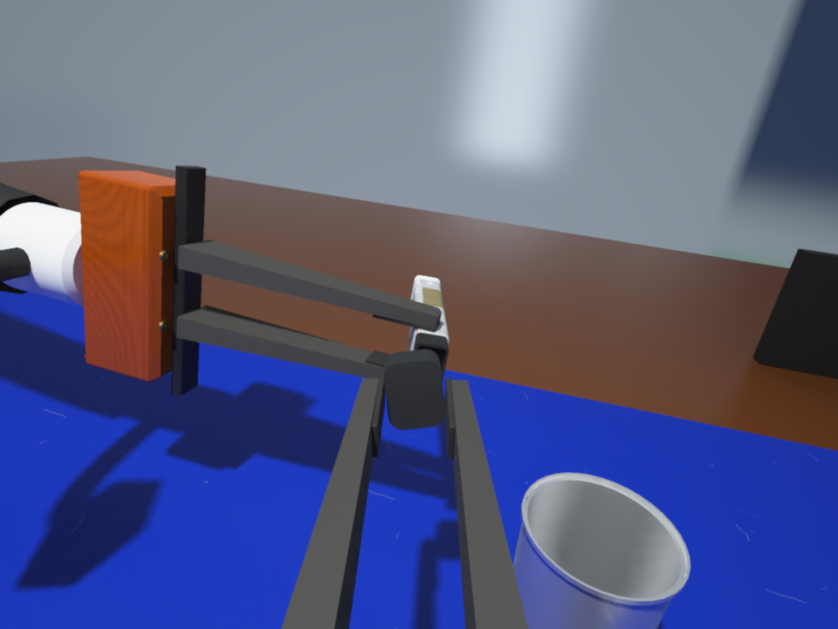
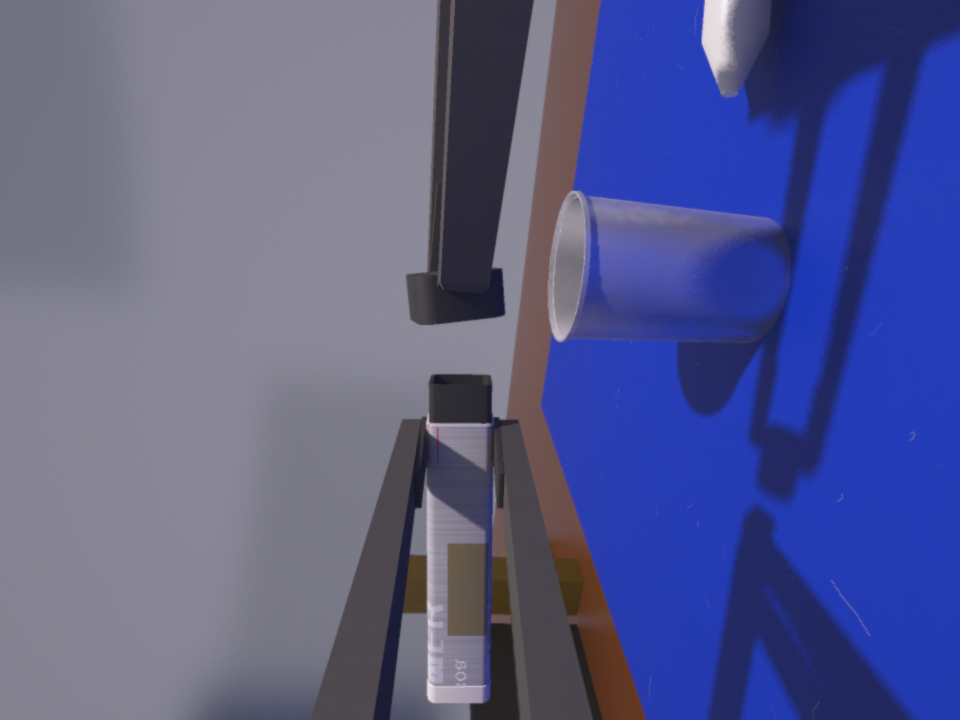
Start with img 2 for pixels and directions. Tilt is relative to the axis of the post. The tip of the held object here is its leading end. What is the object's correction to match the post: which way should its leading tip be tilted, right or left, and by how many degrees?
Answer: Left, 5 degrees
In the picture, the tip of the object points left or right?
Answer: right
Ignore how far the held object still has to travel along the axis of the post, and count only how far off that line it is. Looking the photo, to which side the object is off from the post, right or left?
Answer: Left
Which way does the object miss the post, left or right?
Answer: left
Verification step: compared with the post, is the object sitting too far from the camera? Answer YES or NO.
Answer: NO
